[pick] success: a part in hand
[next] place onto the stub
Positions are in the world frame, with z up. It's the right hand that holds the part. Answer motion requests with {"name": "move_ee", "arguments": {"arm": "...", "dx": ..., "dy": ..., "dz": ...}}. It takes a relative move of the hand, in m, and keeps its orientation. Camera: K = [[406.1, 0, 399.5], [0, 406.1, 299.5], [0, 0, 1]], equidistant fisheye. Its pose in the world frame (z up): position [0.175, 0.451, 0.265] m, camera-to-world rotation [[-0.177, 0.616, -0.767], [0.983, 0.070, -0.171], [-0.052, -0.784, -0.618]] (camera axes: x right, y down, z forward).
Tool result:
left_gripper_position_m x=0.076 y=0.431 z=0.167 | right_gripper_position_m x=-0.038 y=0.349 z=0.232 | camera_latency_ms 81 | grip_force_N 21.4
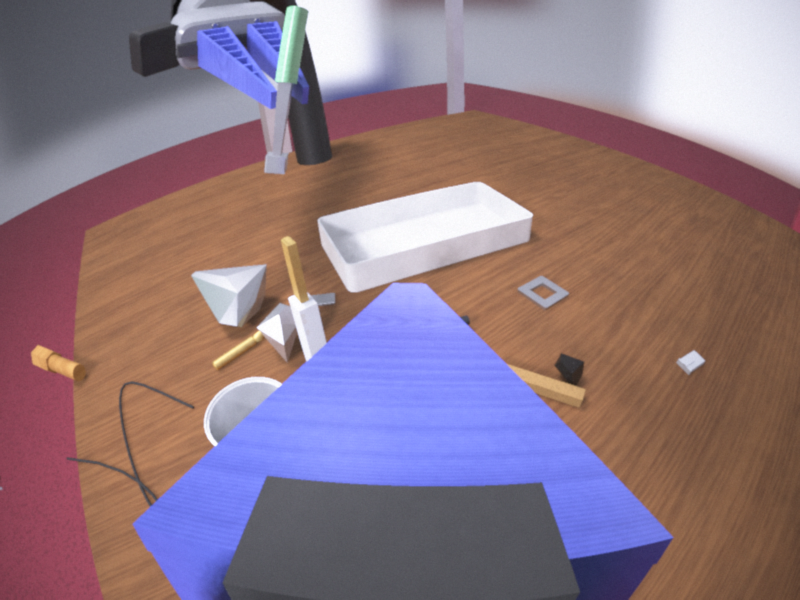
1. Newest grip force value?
21.4 N
